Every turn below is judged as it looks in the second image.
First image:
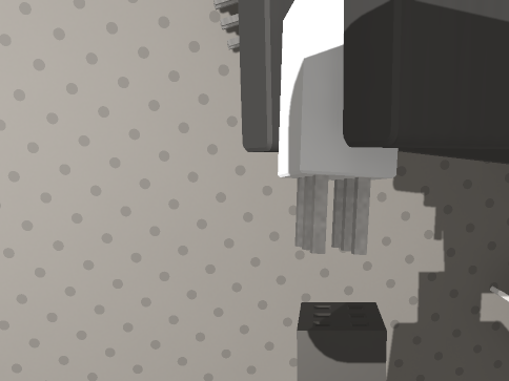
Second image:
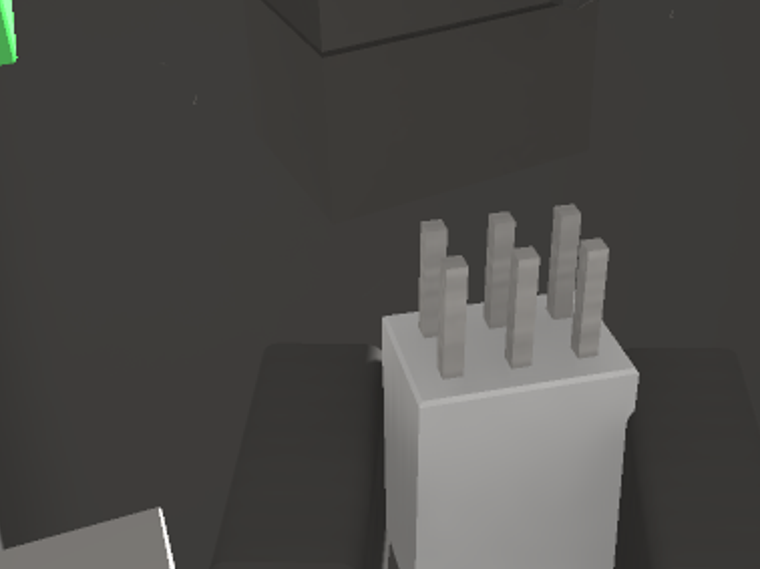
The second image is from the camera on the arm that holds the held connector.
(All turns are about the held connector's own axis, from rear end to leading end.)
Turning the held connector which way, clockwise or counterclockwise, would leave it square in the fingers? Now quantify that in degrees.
clockwise, 17 deg
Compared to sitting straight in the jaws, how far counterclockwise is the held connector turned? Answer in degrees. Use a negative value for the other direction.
17
